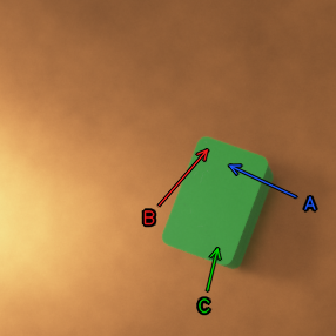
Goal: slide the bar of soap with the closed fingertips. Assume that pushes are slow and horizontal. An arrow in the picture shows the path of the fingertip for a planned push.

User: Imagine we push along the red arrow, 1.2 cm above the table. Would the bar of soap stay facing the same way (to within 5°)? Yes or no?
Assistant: No
